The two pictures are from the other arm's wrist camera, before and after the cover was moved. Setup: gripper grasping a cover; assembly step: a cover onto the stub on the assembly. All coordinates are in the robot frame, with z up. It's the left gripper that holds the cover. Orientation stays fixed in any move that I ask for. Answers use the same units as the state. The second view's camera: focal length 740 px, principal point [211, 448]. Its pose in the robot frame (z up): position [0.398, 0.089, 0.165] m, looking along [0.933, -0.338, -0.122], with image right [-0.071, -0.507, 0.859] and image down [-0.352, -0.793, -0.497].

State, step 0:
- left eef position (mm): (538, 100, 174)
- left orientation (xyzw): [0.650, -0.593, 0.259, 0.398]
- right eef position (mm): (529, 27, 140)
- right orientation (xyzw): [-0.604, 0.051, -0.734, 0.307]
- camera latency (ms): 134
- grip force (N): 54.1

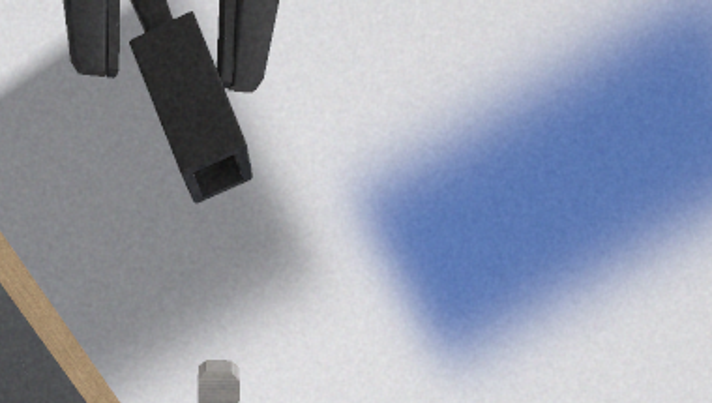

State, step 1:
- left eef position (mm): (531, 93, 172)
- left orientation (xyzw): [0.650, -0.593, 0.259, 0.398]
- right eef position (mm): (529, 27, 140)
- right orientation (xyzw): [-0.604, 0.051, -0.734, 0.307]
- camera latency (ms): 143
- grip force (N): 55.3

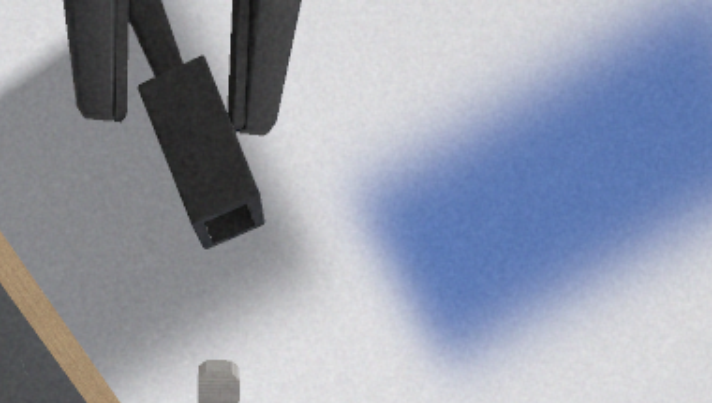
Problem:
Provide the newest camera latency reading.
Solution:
143 ms
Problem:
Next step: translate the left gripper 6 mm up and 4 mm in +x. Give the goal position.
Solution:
(535, 93, 178)
